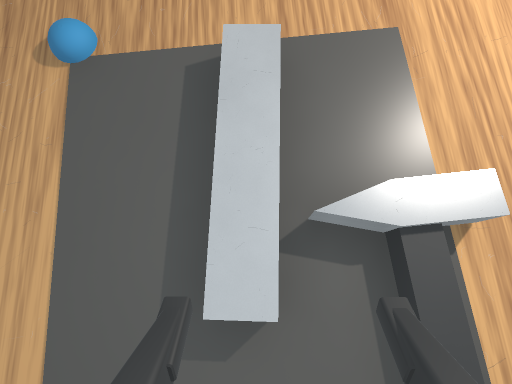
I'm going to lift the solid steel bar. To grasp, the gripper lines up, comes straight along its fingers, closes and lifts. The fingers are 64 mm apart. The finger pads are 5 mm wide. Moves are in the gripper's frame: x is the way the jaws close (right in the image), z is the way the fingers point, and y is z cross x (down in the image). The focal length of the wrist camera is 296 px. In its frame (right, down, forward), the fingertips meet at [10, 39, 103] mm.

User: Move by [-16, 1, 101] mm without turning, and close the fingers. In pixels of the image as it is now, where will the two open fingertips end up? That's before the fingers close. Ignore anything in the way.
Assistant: [199, 176] and [298, 175]

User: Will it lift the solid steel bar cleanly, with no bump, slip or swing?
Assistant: No
